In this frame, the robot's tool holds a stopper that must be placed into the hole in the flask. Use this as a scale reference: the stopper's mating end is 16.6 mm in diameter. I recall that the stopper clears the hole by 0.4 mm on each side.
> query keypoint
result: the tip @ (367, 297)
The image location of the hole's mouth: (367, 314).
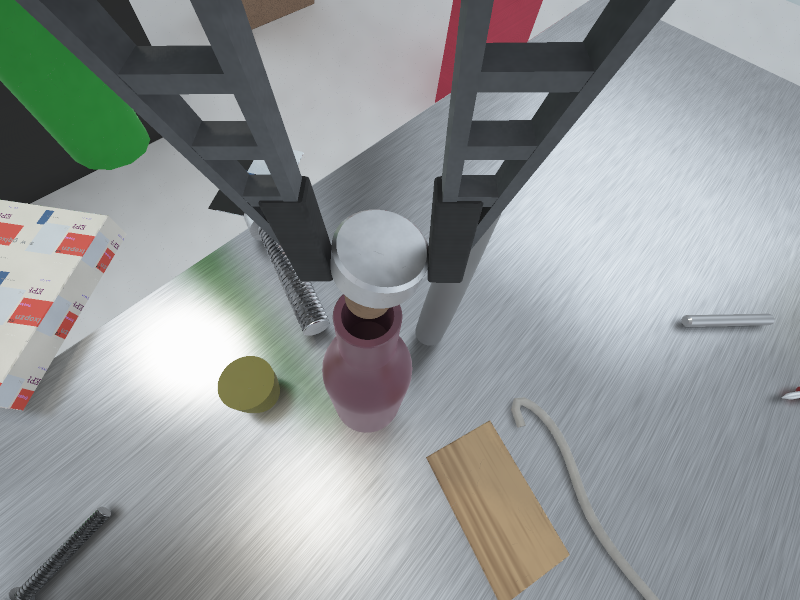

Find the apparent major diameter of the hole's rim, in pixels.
53

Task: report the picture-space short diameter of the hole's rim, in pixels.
48

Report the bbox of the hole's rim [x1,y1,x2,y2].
[341, 291, 394, 339]

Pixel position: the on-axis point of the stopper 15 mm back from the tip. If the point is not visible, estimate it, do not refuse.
(375, 272)

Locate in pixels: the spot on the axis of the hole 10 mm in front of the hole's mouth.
(367, 301)

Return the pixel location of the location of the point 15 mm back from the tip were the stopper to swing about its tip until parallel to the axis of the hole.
(368, 271)

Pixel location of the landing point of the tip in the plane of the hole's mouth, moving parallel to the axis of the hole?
(367, 314)

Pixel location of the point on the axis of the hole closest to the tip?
(367, 297)

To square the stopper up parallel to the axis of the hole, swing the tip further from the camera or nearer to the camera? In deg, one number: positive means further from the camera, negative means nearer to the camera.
-1

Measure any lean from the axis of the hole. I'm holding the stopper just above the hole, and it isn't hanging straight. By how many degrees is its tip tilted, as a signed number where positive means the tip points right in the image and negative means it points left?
-7°

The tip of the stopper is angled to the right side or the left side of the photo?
It is angled to the left side.
